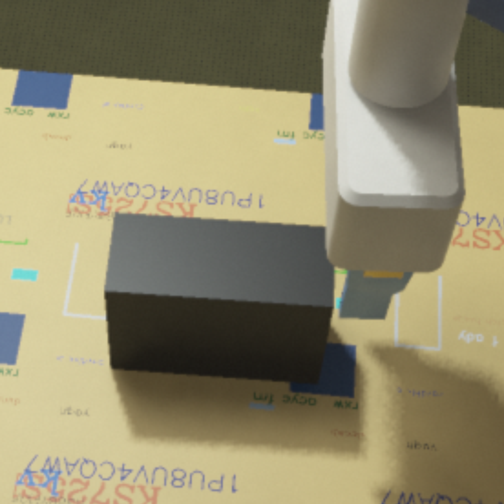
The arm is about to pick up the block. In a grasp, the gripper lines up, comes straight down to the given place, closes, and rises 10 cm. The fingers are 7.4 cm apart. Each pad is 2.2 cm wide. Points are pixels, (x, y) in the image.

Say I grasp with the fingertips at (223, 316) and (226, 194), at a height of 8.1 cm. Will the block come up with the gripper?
No
